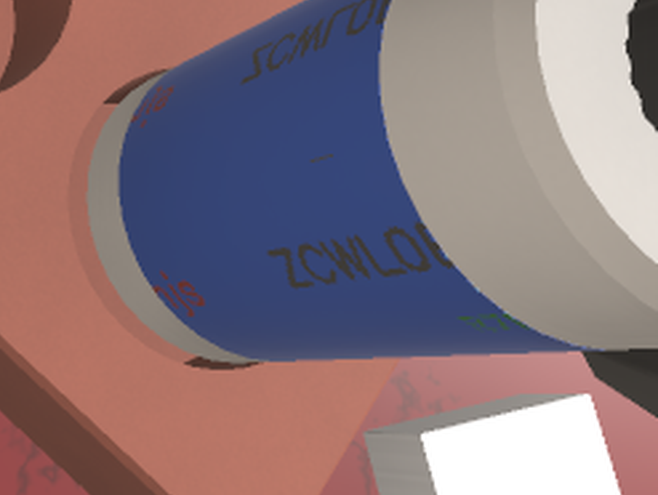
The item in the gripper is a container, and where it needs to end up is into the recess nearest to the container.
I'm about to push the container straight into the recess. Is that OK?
Yes. It's lined up and straight, so push it straight in.
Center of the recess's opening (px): (207, 213)
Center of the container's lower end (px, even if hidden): (214, 212)
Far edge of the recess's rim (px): (329, 181)
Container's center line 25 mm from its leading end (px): (333, 181)
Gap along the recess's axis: 2.1 mm
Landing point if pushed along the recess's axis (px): (205, 214)
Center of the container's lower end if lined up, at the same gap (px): (216, 211)
